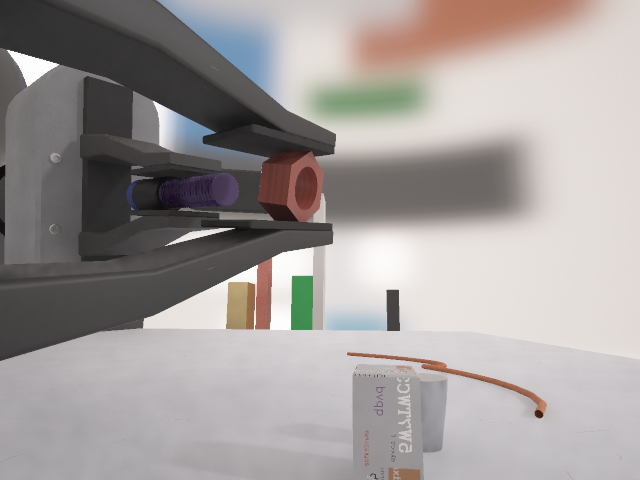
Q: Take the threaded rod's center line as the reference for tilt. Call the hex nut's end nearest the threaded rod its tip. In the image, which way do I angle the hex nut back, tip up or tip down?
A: Tip down
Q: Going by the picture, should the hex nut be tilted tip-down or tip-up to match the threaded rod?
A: tip-down
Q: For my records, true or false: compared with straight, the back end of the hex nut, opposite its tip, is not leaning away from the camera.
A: False
